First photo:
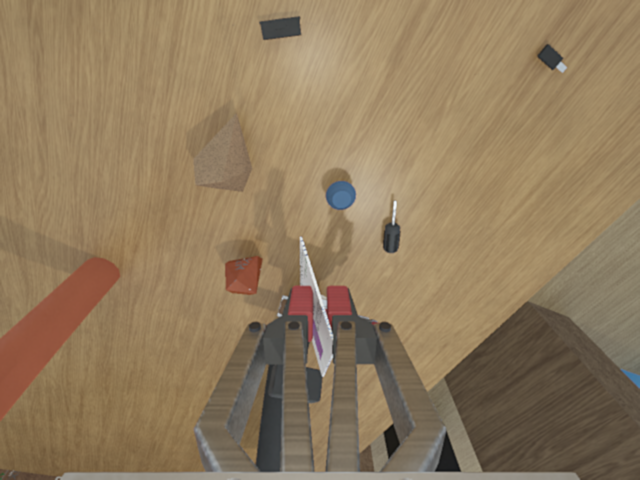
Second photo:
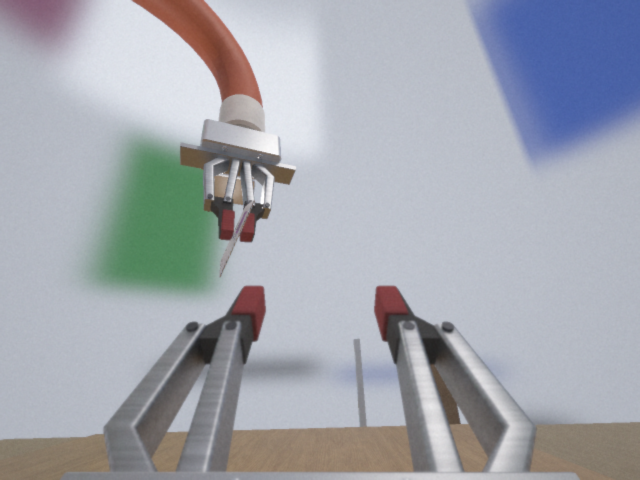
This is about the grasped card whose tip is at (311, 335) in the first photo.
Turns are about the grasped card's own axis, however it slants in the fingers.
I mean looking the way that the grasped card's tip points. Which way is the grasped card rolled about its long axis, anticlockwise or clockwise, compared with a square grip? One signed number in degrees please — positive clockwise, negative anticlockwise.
-16.8
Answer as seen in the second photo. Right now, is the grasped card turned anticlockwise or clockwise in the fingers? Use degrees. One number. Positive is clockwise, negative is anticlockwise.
16.8
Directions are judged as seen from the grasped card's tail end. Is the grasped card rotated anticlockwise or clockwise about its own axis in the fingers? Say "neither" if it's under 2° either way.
Anticlockwise
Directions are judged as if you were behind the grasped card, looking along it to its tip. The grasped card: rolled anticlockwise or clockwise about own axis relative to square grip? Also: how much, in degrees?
Anticlockwise, 16.8°
